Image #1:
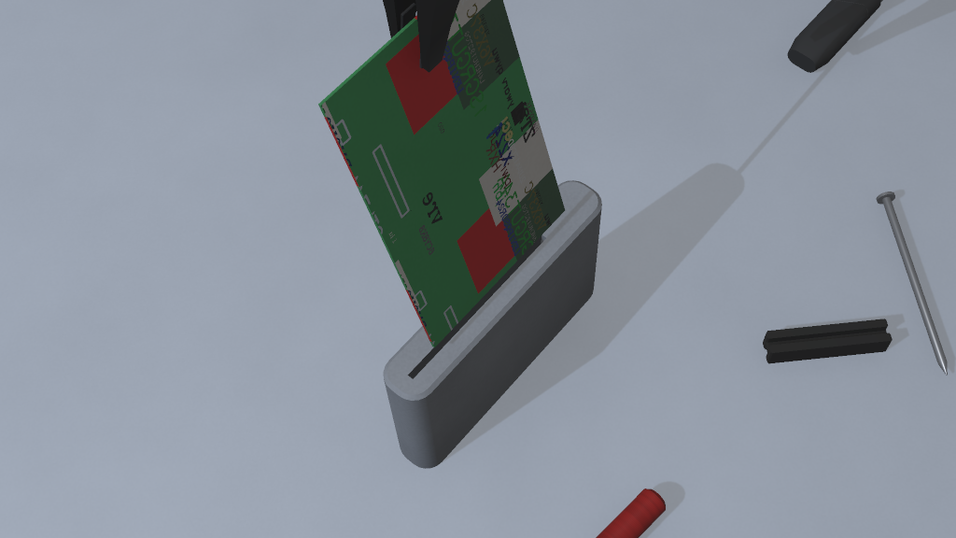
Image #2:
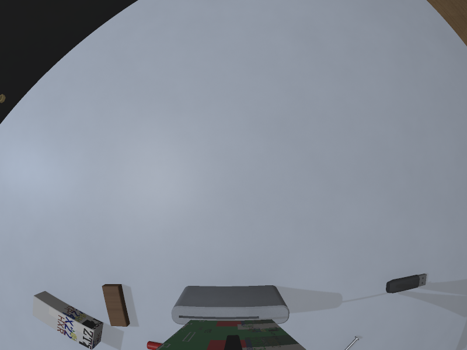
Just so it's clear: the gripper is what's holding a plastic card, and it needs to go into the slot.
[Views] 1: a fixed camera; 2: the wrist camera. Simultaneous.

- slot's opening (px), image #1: (479, 304)
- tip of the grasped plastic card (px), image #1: (500, 276)
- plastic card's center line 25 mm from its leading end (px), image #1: (477, 214)
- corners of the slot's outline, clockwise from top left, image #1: (540, 235), (545, 239), (414, 377), (409, 373)
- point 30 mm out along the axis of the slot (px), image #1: (475, 247)
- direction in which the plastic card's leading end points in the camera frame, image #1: [0.25, 0.63, 0.73]
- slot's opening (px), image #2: (218, 318)
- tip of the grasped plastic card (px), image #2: (231, 321)
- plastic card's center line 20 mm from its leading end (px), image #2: (231, 326)
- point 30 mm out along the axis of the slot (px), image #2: (216, 338)
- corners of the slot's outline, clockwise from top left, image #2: (179, 315), (258, 316), (258, 318), (179, 317)
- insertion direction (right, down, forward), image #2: [-0.01, 0.12, 0.99]
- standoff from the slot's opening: 4.0 mm
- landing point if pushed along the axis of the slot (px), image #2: (231, 318)
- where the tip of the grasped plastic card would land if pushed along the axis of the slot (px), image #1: (501, 284)

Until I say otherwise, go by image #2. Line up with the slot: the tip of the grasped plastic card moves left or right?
left

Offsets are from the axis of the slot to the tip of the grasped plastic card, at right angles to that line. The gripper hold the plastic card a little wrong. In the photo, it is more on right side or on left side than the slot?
Right side

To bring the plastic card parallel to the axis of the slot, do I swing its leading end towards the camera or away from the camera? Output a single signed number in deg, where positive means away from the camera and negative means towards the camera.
-17

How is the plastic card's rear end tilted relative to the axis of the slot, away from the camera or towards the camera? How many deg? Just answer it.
17 deg towards

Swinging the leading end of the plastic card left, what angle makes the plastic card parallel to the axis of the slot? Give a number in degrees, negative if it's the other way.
1

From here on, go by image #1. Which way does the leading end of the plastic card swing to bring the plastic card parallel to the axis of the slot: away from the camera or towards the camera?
away

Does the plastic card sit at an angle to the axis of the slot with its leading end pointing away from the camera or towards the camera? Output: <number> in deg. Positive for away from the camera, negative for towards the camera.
-11

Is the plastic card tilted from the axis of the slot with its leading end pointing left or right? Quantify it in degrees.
12 deg right
